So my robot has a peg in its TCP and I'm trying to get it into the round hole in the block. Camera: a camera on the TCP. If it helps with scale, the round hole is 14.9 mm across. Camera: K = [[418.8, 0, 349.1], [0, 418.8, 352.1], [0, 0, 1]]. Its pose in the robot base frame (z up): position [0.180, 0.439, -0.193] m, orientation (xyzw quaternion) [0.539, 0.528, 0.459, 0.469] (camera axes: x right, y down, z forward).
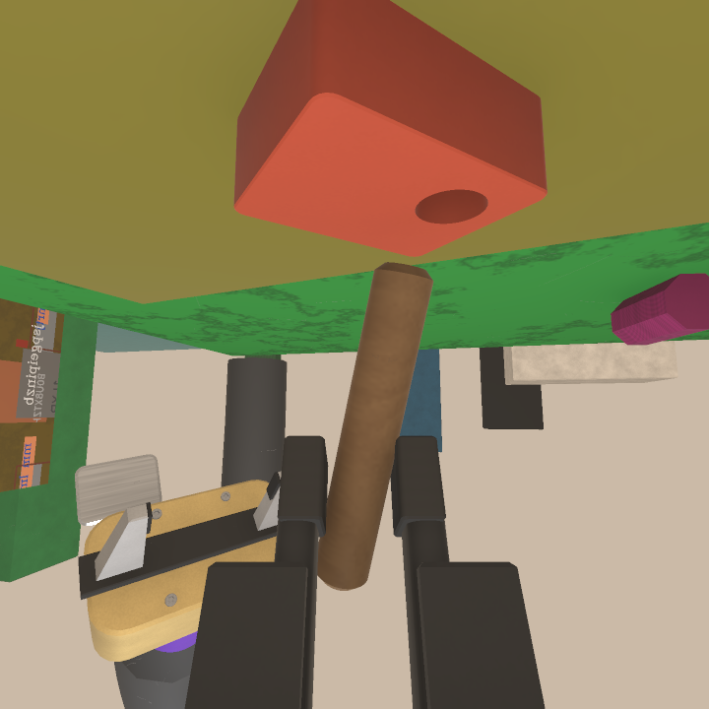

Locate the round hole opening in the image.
(450,208)
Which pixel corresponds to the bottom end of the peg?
(405,266)
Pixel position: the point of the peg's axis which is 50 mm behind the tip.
(360,477)
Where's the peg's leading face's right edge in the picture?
(426,270)
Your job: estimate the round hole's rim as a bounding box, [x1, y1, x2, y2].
[415, 189, 488, 223]
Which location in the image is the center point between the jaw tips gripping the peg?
(359,451)
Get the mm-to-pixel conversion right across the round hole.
4.9
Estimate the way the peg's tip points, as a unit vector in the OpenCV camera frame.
[0.20, -0.97, -0.11]
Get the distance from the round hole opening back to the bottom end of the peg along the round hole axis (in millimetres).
10 mm
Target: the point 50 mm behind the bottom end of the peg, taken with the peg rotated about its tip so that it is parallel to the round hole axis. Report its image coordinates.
(410,499)
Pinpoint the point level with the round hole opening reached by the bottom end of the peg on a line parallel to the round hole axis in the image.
(404,223)
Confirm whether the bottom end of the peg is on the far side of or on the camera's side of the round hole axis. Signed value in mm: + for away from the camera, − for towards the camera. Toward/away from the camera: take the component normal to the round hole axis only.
5
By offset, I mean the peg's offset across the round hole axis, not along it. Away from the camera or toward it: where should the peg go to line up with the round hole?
Toward it
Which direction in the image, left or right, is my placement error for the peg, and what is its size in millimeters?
Left, 10 mm
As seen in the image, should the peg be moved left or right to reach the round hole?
Right
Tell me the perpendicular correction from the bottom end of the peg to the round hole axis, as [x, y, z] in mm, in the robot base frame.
[-6.8, 8.9, 0.0]
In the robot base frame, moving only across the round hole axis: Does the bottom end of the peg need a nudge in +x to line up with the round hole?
No
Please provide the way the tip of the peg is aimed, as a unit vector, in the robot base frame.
[-0.24, 0.20, -0.95]
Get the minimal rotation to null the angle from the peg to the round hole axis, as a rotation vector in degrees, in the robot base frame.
[-12, -14, 0]
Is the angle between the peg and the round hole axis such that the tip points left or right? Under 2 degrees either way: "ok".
Right
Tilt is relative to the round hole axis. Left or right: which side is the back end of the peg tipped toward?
Left
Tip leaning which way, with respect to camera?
Toward the camera.
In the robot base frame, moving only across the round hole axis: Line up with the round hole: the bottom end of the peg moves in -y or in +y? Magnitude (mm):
+y, 9 mm
